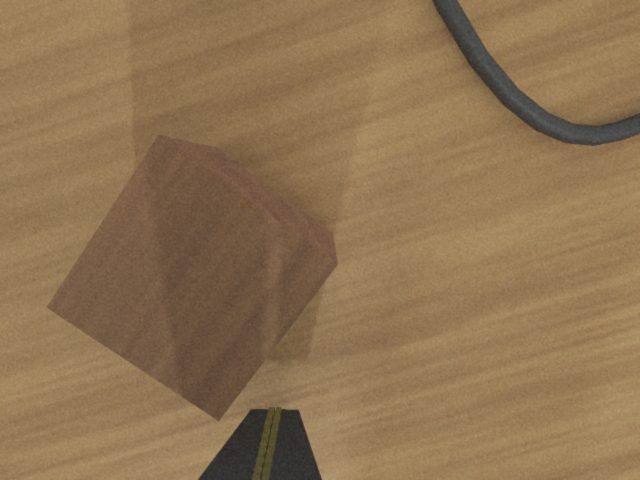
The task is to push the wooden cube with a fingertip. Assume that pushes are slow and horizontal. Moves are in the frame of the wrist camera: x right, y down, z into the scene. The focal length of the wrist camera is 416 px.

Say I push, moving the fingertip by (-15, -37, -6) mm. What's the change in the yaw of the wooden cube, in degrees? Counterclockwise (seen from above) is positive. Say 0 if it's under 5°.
-18

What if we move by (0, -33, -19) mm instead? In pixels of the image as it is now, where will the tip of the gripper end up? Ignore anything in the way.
(266, 325)

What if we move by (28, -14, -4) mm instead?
(386, 389)
